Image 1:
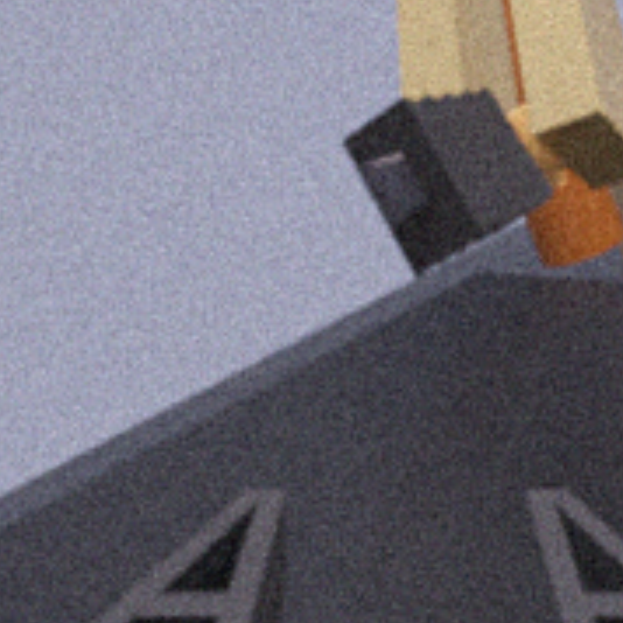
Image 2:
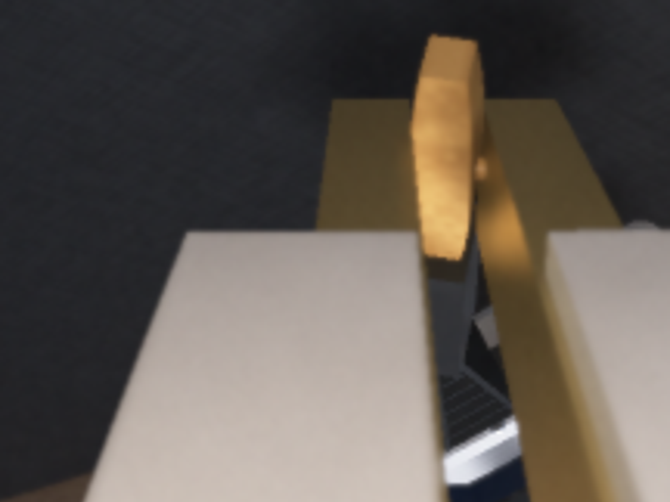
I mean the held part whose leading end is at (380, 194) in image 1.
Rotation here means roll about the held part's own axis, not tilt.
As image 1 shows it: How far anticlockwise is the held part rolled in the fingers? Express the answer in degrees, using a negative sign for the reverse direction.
13
